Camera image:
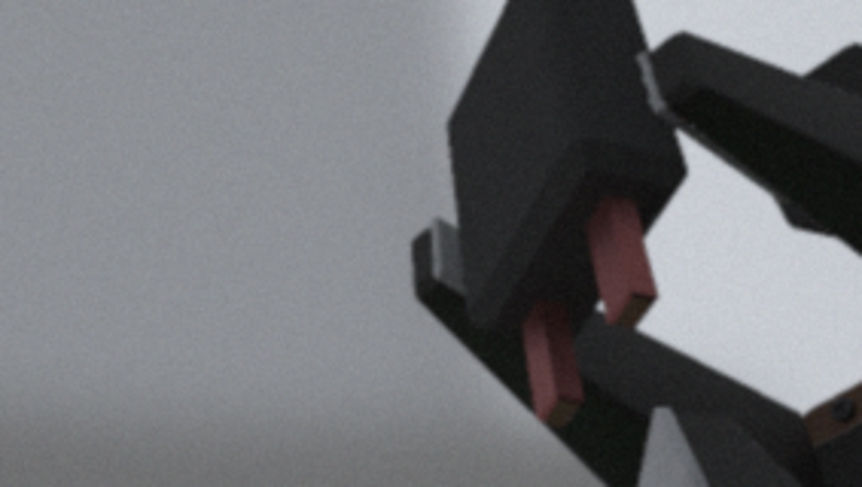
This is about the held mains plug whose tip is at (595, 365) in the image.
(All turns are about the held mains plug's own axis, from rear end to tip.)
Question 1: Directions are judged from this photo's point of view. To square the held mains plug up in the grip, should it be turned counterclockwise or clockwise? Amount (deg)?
clockwise, 22 deg
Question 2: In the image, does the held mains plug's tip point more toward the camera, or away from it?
toward
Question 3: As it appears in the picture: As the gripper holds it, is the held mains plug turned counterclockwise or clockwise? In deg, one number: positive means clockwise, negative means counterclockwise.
-22
